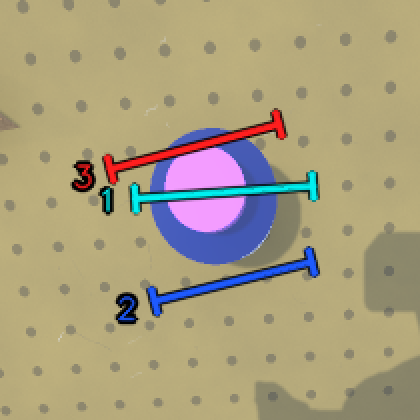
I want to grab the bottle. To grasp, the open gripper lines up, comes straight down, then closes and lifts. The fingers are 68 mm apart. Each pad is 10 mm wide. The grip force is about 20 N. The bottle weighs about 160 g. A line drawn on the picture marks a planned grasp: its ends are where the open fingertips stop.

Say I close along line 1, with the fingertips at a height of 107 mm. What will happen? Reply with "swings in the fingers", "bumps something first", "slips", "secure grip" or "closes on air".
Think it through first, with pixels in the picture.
Open fingertips: (135, 198) and (312, 185)
Way in: clear.
The fingers overlap it by 21 mm from their tips.
Width at the pads: 29 mm
Once gripped, the pads press on it about 20° from head-on.
Weight: about 160 g
Center of mass: (219, 204), 1 mm horizontally from the middle of where it's gripped
The pads can hold that.
Answer: secure grip
